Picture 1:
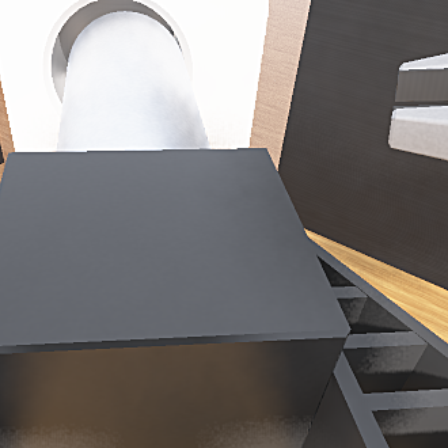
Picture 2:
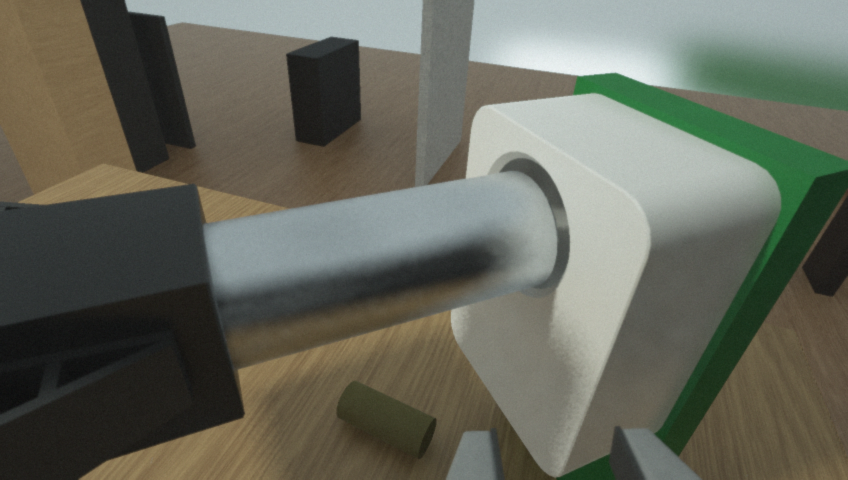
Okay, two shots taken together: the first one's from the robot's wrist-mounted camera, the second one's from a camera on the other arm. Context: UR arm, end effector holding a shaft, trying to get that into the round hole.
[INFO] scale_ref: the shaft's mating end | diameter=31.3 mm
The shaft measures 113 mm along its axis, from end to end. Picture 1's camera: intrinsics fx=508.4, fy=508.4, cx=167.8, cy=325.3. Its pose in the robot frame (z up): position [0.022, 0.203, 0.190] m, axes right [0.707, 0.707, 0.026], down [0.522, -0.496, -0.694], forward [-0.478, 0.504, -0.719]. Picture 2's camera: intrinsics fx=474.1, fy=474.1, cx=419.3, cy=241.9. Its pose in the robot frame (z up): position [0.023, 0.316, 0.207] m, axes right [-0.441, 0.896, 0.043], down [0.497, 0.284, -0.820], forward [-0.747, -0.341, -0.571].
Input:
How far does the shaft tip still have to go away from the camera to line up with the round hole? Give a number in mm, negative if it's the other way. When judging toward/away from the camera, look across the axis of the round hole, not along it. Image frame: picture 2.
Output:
2
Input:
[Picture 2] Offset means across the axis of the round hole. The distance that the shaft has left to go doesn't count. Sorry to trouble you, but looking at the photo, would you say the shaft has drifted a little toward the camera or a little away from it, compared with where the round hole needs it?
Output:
toward
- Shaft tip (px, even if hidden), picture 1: [126, 75]
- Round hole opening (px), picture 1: [119, 77]
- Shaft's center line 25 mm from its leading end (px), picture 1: [130, 115]
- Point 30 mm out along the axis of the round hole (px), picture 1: [121, 127]
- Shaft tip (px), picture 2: [524, 228]
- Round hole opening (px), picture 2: [520, 225]
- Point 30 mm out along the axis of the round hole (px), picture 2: [419, 248]
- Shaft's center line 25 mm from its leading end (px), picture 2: [440, 247]
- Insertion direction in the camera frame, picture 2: [0.91, -0.20, 0.35]
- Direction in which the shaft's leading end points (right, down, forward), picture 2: [0.91, -0.20, 0.35]
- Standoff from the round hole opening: 0 mm
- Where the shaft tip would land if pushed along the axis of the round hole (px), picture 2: [525, 228]
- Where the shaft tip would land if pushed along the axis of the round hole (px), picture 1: [126, 75]
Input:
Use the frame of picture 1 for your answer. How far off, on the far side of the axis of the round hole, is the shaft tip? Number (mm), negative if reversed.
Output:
0
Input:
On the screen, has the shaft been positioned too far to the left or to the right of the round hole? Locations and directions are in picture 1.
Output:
It has been positioned too far to the right.
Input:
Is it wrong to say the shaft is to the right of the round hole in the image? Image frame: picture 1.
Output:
No
